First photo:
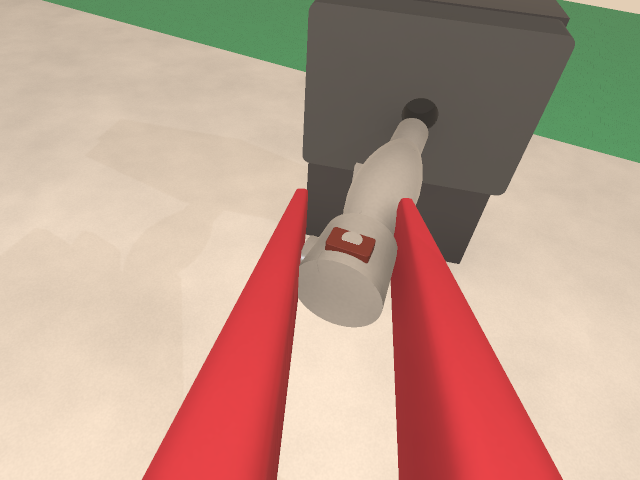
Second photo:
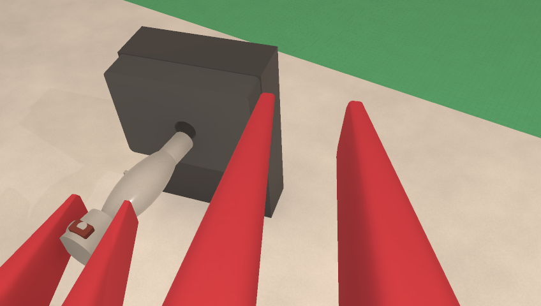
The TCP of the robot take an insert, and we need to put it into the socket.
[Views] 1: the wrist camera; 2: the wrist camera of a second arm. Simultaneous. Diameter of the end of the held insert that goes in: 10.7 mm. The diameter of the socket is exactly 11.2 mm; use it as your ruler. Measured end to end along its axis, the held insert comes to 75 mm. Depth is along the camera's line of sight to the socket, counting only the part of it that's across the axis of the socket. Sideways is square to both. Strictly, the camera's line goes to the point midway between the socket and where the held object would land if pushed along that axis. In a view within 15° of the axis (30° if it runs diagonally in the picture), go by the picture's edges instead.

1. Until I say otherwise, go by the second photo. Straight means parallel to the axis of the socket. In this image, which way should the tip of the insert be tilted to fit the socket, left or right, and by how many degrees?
Left, 8 degrees

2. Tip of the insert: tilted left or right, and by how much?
Right by 8°
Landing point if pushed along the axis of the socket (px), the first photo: [412, 131]
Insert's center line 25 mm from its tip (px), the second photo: [154, 172]
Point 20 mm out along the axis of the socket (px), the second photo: [166, 158]
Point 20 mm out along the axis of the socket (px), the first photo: [417, 147]
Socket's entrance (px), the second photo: [185, 130]
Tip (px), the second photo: [184, 139]
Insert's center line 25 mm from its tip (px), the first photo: [394, 171]
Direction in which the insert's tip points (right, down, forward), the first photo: [0.36, -0.63, 0.69]

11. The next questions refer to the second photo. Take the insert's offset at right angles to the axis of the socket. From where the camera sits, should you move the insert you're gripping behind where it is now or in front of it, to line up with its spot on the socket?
In front

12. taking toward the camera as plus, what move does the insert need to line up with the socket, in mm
+5.6 mm
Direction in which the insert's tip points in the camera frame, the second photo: [0.47, -0.64, 0.61]
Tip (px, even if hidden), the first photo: [412, 132]
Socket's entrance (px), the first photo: [419, 115]
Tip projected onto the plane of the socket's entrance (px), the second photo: [185, 138]

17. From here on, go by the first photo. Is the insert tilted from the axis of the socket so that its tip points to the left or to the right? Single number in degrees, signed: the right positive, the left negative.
9

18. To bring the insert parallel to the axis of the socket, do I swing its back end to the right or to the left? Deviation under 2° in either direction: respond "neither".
Right

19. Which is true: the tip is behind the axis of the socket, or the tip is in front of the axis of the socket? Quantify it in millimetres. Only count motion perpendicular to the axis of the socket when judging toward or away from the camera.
5.7 mm behind

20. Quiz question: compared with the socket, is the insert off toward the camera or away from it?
Away from it
